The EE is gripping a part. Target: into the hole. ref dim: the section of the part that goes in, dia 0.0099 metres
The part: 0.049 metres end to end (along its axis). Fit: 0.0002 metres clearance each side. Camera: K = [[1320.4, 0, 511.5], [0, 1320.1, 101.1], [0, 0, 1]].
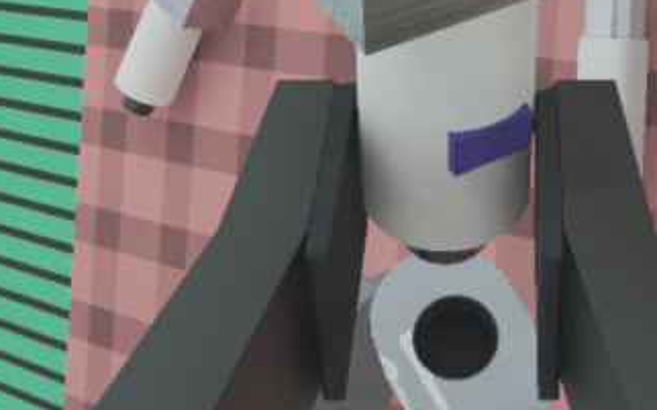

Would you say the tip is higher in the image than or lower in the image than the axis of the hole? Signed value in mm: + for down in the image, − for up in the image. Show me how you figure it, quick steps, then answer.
Tip at (445, 233), hole at (455, 337)
Gap along the axis ≈ 25.0 mm
Pushed straight in, it lands at (451, 295)
Its miss has a component of 42.2 px up in the image
Scale that way ≈ 7.78 px/mm
Offset = 42.2 / 7.78 = 5.4 mm
=> -5.4

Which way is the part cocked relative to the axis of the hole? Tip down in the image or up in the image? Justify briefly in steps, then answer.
Tip at (445, 233)
30 mm back along its center line: (446, 12)
If it were straight, that would be at (436, 127)
The difference has a component of 128.1 px up in the image
At about 9.86 px/mm, that's 128.1 / 9.86 = 13.0 mm
Its rear end leans asin(13.0 / 30) = 26° that way, so its tip points down in the image
=> down

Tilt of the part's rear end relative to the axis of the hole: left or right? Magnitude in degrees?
right, 1 degree

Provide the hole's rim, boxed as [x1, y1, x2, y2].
[415, 297, 496, 377]

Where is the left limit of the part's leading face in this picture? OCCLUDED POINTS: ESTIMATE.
(402, 232)

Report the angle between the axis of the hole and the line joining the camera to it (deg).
14 degrees

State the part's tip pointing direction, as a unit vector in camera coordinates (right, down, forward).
[-0.04, 0.76, 0.65]

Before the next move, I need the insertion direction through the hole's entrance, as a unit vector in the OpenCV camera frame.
[-0.02, 0.40, 0.91]
